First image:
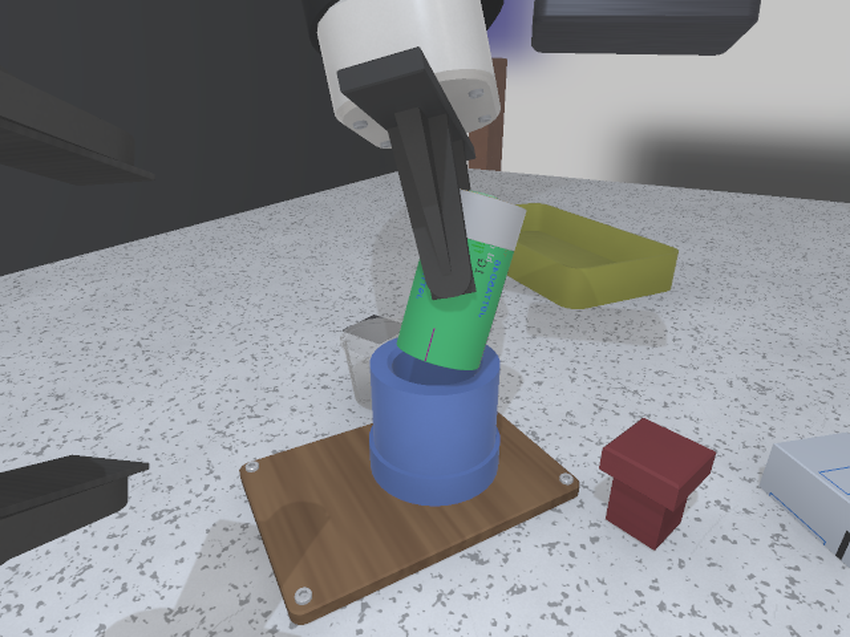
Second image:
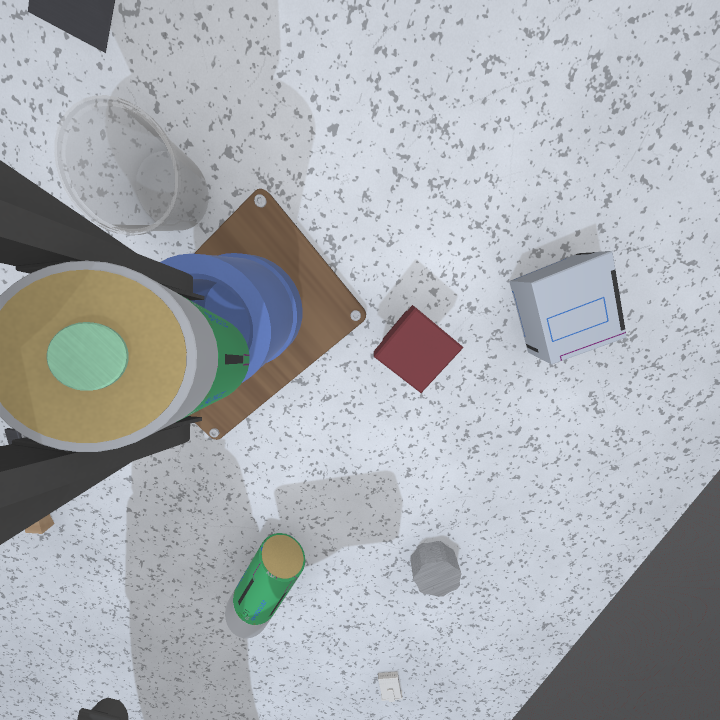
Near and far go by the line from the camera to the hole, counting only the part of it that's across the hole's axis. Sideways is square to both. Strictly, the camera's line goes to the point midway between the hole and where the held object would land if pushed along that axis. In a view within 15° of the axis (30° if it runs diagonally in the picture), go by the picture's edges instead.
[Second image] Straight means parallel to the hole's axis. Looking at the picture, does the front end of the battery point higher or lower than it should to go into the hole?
lower

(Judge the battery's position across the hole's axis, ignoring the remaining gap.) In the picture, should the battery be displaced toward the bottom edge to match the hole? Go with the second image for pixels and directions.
No

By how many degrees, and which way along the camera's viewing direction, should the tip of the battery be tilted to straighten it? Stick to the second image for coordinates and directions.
18° toward the camera

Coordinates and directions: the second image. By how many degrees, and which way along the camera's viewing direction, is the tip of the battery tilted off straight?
18° away from the camera
